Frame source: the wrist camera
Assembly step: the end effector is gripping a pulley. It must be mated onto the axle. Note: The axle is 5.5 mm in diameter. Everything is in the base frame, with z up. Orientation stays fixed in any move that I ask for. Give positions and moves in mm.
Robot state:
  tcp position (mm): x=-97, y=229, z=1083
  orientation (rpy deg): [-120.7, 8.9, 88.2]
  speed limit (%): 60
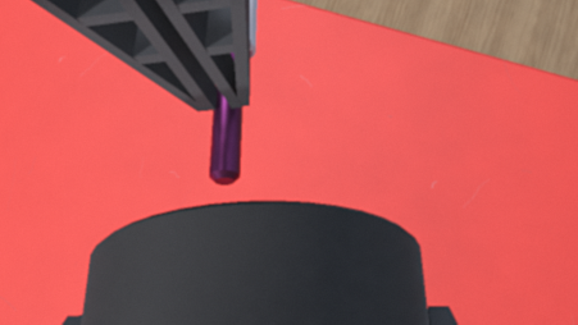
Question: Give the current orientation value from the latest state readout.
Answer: [-120.7, 8.9, 88.2]
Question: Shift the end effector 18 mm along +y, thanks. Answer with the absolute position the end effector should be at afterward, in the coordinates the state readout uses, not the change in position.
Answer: x=-97, y=247, z=1083
